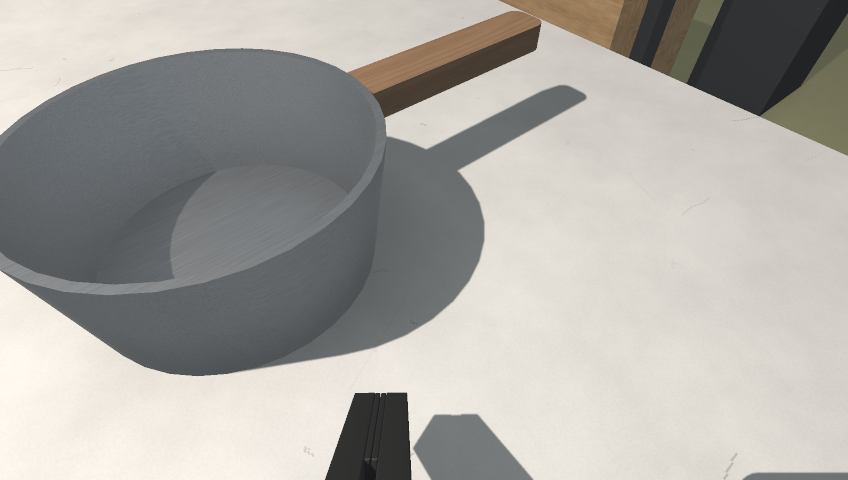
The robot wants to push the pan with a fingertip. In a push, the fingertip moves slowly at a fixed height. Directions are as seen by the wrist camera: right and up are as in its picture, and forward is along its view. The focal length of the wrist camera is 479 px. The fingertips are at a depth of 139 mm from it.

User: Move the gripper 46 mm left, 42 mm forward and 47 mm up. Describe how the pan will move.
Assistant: It slides along with almost no turn.
